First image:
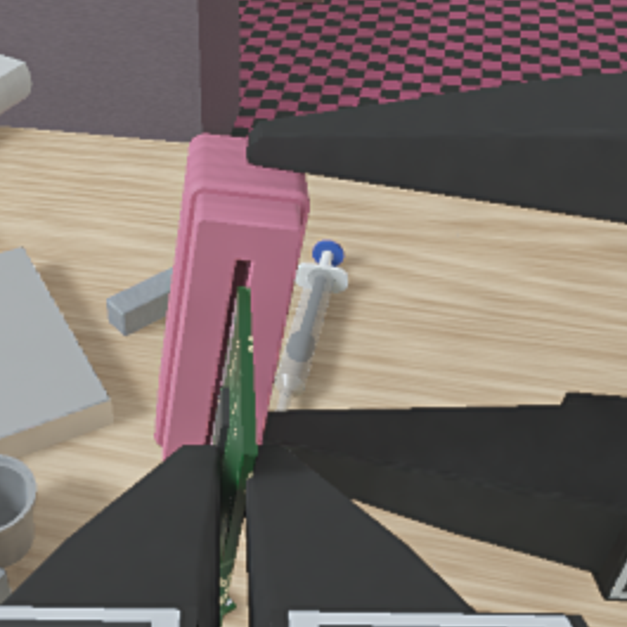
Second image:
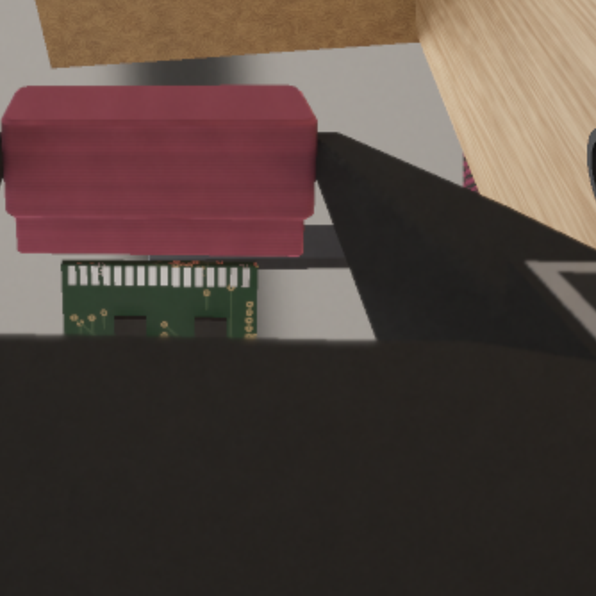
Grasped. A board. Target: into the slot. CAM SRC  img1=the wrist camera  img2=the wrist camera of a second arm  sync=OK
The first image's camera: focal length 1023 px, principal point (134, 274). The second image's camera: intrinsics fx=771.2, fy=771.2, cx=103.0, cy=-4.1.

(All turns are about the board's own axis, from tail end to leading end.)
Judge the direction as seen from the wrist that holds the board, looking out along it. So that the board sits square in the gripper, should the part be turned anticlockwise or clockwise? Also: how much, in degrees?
anticlockwise, 8.6°

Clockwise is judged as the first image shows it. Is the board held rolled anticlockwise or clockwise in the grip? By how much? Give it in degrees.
clockwise, 8.6°
